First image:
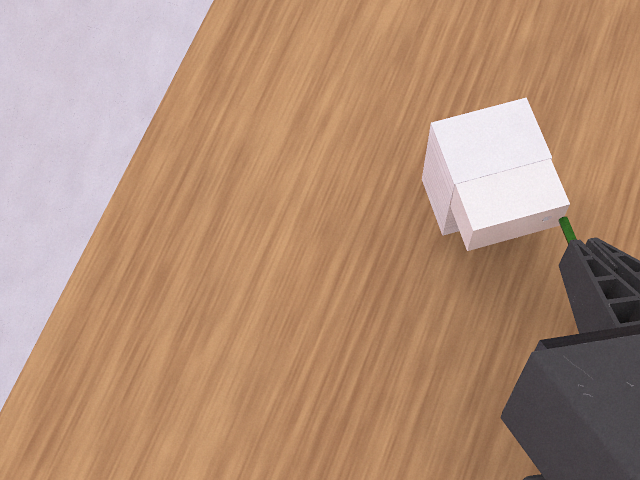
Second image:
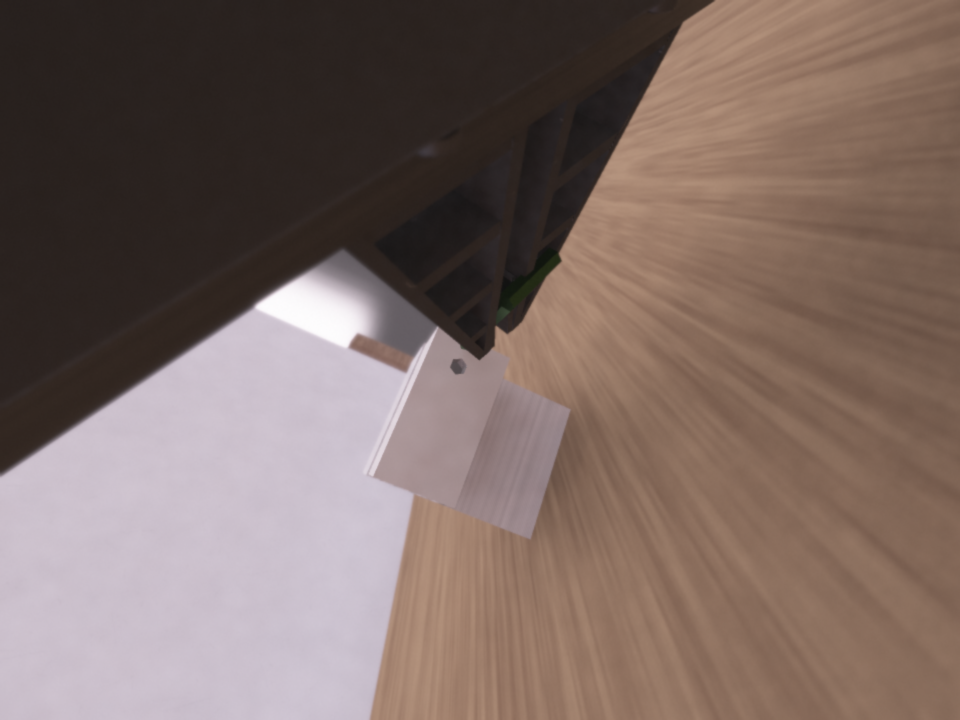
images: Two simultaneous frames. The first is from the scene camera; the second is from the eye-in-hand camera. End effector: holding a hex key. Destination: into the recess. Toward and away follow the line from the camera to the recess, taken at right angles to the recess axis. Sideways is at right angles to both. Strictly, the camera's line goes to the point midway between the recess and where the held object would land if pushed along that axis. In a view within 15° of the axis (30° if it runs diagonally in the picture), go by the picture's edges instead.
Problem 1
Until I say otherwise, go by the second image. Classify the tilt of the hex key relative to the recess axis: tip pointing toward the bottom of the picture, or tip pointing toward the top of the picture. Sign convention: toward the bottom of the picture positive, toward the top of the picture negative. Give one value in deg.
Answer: 0

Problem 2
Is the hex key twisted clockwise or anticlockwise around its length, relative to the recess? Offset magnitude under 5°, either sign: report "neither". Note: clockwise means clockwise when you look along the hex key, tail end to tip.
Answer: Clockwise

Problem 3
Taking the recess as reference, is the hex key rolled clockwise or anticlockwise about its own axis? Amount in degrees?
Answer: 22° clockwise

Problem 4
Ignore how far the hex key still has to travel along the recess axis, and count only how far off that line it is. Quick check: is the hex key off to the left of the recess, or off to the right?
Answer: It's off to the right.

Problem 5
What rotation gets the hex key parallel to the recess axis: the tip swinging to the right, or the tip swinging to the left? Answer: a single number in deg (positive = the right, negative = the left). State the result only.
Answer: -1

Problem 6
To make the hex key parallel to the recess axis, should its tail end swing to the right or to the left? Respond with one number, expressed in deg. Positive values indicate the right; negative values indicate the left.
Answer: 1

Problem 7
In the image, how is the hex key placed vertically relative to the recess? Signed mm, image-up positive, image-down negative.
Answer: +5.5 mm

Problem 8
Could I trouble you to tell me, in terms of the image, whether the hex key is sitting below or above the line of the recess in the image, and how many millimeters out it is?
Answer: Above, 5.5 mm

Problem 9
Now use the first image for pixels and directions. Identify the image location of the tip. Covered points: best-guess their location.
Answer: (562, 218)

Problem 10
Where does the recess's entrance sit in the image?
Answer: (546, 218)

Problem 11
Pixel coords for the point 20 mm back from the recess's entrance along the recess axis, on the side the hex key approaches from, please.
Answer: (565, 263)

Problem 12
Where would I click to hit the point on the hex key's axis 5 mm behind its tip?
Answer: (567, 229)

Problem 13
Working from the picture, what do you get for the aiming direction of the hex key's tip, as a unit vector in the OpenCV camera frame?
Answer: [-0.27, -0.88, 0.39]

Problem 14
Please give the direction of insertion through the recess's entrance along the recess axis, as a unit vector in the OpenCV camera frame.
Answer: [-0.28, -0.88, 0.39]

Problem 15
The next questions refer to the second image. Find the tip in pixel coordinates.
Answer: (466, 343)

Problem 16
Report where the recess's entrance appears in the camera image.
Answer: (458, 366)

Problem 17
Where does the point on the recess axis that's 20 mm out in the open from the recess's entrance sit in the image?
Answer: (481, 347)

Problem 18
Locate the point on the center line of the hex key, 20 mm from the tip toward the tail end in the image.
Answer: (489, 319)

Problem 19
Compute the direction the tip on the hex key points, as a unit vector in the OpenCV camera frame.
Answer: [-0.27, 0.21, 0.94]

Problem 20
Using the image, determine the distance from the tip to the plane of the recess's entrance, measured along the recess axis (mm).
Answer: 2.0

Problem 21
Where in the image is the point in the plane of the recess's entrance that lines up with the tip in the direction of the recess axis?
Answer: (464, 345)

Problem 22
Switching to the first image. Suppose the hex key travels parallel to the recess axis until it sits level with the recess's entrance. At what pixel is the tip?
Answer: (560, 214)
